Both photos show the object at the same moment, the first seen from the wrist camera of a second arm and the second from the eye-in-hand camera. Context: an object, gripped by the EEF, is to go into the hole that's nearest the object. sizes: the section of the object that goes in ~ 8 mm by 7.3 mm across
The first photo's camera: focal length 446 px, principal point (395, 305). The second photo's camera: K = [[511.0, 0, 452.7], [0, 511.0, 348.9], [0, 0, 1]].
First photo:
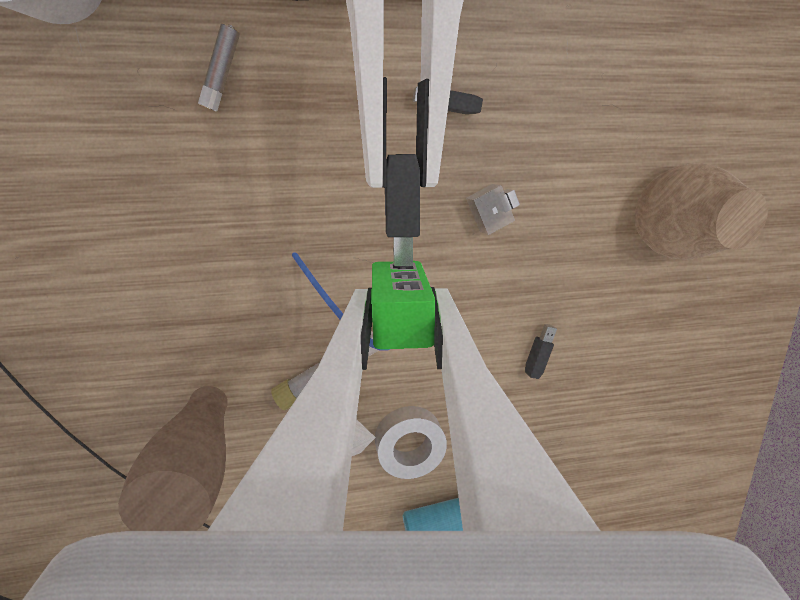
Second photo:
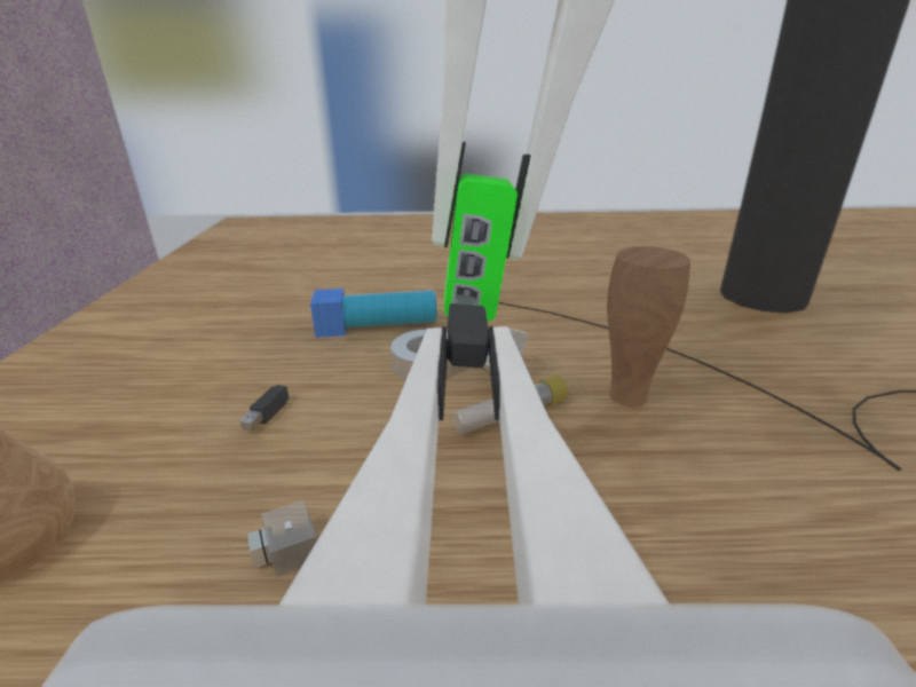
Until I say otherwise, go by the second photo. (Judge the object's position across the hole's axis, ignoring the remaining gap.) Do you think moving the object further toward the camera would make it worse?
No

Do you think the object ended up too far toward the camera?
No

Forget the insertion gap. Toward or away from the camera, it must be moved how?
Toward the camera

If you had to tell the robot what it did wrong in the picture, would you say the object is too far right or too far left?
I'd say it's too far left.

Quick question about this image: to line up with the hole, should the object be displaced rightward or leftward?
It should be displaced rightward.
